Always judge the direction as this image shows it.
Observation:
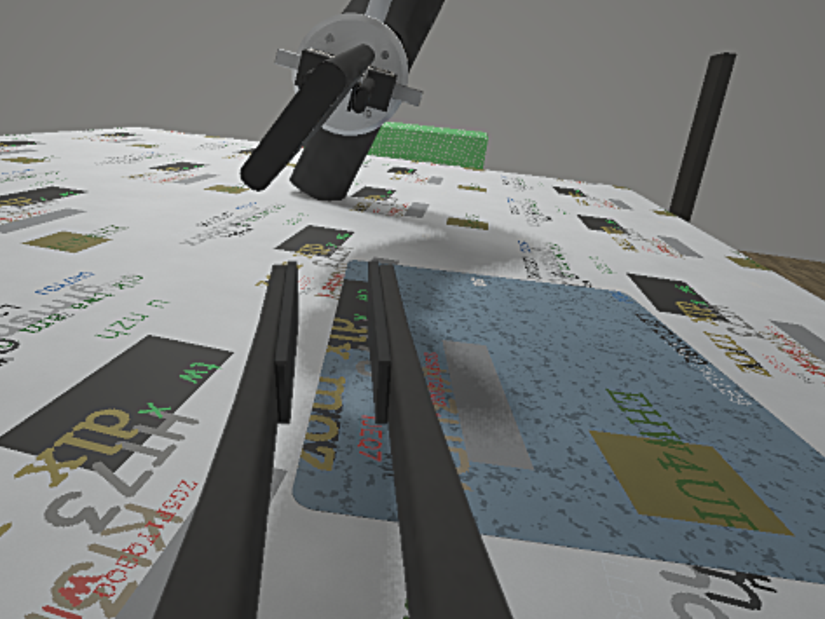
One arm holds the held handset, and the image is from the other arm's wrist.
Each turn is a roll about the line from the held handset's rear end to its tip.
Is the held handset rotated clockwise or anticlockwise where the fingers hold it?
clockwise

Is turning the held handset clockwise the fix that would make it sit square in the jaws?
no
